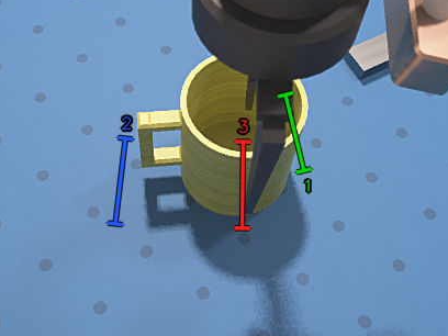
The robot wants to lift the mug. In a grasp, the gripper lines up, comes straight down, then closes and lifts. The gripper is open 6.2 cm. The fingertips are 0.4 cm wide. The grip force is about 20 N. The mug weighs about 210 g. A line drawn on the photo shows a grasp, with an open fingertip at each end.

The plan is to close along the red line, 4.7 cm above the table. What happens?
It's held firmly, and lifts cleanly.
